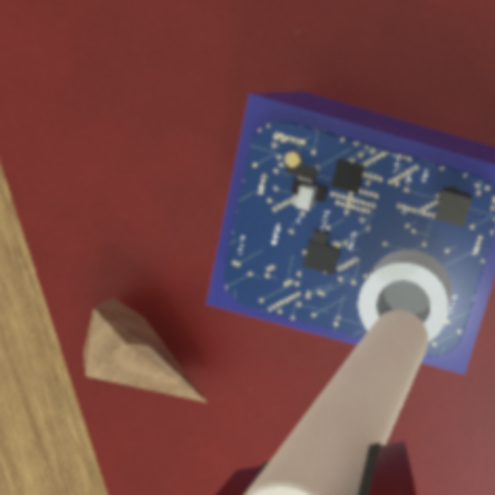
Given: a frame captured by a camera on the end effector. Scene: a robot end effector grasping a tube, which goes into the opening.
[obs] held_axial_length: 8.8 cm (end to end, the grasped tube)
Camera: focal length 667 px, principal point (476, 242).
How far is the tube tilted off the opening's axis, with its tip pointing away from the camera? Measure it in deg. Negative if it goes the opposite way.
2
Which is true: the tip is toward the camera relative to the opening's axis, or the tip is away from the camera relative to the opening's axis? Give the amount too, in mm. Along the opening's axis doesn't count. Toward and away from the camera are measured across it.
away, 1.2 mm
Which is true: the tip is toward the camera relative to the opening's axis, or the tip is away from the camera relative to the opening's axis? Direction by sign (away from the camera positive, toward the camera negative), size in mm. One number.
1.2
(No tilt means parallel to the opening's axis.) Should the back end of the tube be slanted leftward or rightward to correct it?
It should be slanted rightward.
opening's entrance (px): (403, 306)
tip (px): (399, 338)
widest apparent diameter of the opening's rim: 55 px
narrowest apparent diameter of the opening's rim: 51 px
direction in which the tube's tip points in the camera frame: [0.07, -0.17, 0.98]
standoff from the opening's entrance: 21.3 mm
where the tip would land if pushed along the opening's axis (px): (408, 311)
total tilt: 5°
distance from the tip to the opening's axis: 2.2 mm
